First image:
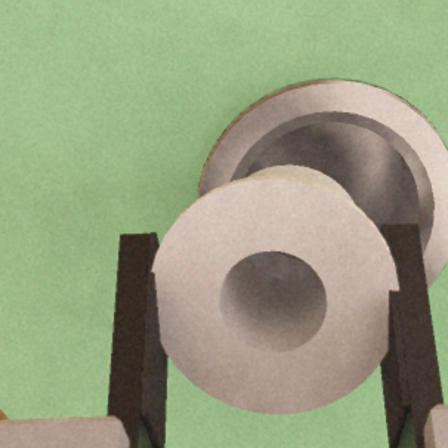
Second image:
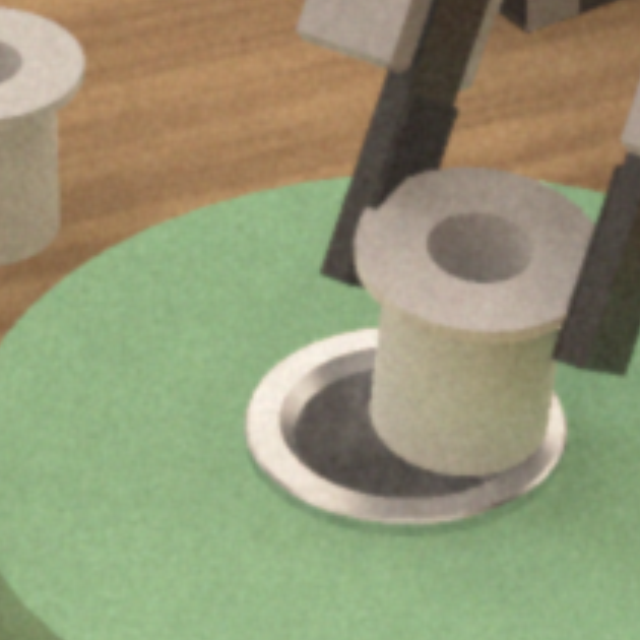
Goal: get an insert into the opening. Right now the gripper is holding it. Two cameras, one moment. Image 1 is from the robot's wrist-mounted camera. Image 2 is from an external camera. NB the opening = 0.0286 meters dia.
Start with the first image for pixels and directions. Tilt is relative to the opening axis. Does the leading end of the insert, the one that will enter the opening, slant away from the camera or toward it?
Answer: away
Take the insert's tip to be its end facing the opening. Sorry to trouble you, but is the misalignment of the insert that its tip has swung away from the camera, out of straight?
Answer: Yes
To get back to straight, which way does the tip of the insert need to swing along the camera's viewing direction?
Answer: Toward the camera
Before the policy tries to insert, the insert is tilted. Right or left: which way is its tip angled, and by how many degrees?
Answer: Right, 5 degrees
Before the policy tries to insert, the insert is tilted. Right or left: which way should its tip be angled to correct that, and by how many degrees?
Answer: Left, 5 degrees
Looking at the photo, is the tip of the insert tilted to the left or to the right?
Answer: To the right.
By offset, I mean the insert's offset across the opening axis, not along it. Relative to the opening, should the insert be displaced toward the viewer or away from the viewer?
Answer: Toward the viewer
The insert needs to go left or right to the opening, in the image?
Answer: Right
